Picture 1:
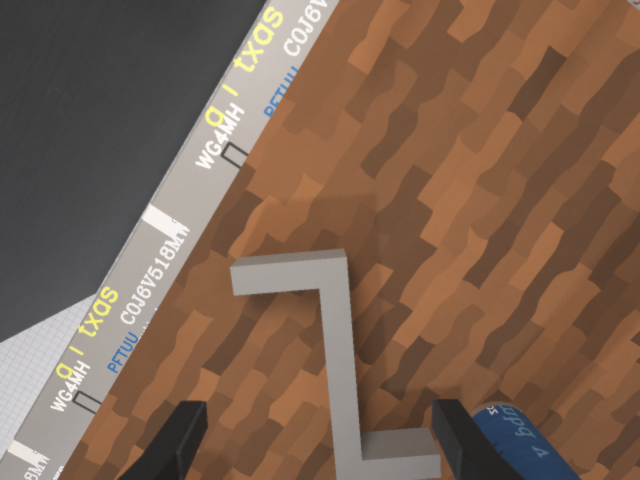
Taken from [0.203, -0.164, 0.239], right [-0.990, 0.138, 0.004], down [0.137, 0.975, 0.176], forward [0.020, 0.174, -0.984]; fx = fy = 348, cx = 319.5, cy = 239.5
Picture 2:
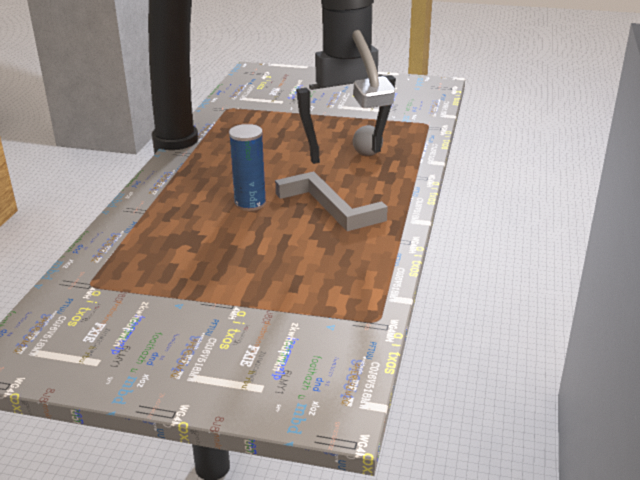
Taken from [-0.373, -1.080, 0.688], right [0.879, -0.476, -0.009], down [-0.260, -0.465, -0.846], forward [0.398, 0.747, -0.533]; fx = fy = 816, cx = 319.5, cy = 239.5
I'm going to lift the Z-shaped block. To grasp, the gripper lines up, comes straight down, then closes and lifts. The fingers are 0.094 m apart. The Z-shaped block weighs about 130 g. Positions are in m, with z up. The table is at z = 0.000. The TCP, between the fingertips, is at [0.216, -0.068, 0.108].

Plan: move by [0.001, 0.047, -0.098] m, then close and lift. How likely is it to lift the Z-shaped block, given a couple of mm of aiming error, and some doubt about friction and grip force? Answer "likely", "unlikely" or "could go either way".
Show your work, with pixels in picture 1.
Open fingertips: [262, 381] and [392, 380]
Their height above the table: 0.010 m
Way in: clear.
The fingers overlap it by 0.017 m from their tips.
Width at the pads: 0.018 m
Once gripped, the pads press on it head-on.
Weight: about 130 g
Center of mass: [340, 367], 0.012 m horizontally from the middle of where it's gripped
The pads can hold that.
Answer: likely
